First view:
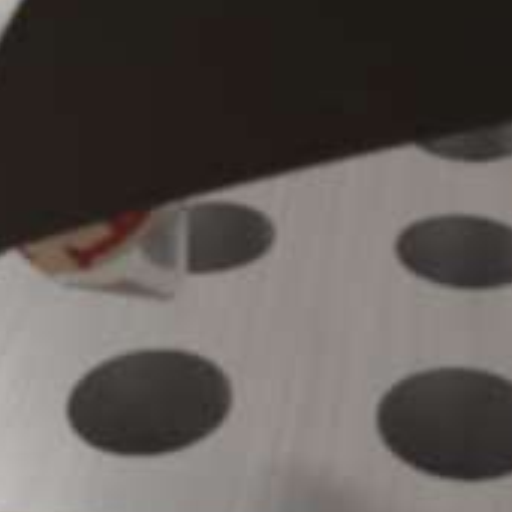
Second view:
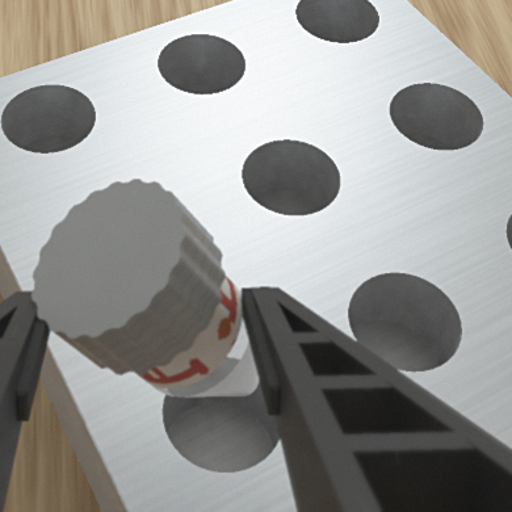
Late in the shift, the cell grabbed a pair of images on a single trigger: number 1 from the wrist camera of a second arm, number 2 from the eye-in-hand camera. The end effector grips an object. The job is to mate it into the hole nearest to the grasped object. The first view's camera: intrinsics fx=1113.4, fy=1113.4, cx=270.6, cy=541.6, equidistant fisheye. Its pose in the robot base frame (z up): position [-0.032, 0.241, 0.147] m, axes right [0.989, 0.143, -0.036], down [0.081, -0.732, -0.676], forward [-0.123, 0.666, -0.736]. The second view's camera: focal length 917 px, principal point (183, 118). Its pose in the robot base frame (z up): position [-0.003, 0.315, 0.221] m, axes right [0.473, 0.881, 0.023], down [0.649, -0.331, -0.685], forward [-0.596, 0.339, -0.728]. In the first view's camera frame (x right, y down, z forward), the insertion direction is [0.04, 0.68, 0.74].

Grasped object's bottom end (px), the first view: (168, 283)
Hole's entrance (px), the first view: (149, 399)
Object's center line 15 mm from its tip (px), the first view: (121, 230)
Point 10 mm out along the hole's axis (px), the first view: (141, 348)
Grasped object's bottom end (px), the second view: (245, 382)
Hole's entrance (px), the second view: (223, 412)
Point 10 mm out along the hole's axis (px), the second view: (226, 389)
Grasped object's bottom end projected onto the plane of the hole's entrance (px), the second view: (237, 431)
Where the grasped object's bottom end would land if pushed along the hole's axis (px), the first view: (181, 399)
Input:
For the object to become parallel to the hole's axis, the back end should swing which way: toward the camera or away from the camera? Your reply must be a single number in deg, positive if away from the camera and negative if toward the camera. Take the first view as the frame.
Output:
+23
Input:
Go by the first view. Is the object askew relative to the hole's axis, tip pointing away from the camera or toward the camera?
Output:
Away
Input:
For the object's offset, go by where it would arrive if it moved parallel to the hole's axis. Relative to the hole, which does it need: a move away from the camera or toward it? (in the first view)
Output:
away
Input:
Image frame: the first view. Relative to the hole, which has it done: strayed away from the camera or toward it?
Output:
toward
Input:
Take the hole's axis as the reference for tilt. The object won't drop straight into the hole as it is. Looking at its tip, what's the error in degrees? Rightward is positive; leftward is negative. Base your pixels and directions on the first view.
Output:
+21°
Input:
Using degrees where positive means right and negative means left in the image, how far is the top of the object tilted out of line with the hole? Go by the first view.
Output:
-21°
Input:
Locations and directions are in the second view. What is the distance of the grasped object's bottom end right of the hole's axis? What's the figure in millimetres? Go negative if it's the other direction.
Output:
+3.5
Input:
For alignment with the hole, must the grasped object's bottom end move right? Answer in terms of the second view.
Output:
No
